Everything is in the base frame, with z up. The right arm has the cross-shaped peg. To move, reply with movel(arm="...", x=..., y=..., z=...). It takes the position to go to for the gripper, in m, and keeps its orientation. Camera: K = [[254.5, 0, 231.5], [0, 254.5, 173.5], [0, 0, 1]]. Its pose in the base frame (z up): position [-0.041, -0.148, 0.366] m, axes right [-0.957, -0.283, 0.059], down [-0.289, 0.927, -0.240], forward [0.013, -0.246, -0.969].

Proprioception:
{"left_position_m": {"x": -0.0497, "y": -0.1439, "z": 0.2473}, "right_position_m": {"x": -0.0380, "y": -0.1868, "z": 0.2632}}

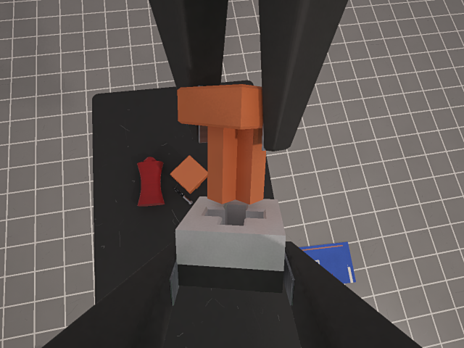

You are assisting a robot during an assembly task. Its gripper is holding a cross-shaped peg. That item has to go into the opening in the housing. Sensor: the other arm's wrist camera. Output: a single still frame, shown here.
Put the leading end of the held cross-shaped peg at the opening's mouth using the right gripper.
movel(arm="right", x=-0.0400, y=-0.1789, z=0.2649)
